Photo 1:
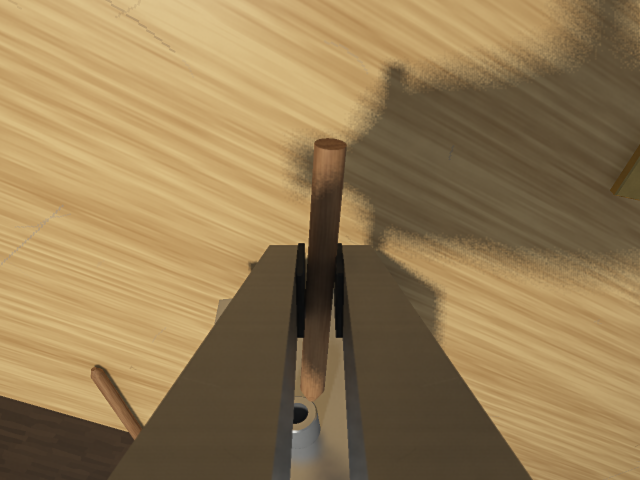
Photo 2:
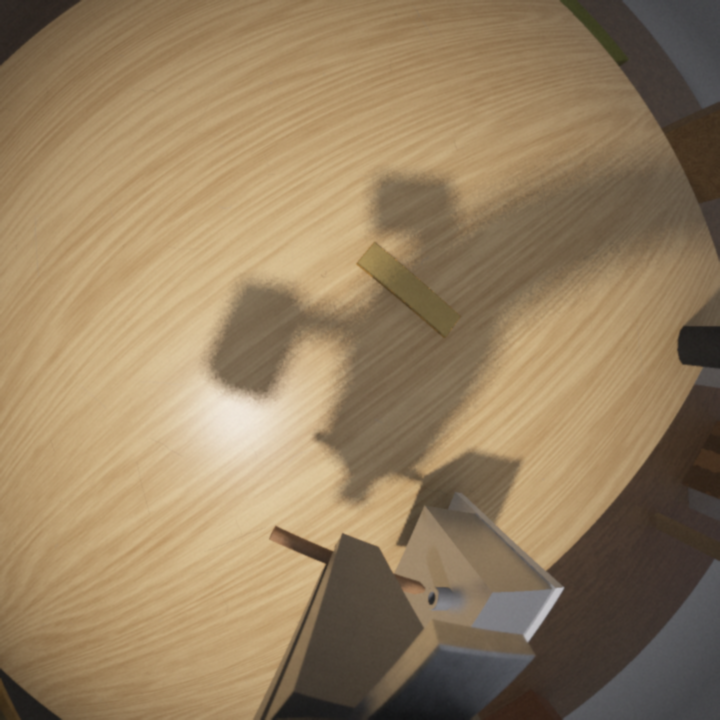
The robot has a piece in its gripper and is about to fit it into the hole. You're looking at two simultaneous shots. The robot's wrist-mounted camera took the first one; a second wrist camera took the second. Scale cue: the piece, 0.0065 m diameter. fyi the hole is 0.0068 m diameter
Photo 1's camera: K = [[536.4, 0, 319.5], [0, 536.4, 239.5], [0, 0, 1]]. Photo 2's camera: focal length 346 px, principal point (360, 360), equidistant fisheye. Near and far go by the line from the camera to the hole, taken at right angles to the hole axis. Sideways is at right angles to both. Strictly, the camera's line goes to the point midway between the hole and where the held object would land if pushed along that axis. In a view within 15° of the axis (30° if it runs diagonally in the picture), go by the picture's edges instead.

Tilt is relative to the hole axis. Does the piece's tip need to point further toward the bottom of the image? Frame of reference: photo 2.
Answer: No

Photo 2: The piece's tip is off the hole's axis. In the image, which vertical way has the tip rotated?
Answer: Down

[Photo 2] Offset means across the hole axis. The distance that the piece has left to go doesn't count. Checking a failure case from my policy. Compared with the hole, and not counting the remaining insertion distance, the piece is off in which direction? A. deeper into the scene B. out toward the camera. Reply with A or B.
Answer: B

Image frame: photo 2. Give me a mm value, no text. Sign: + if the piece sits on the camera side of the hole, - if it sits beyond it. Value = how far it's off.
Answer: 3.2

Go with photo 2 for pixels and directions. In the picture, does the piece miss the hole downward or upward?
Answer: It misses upward in the picture.
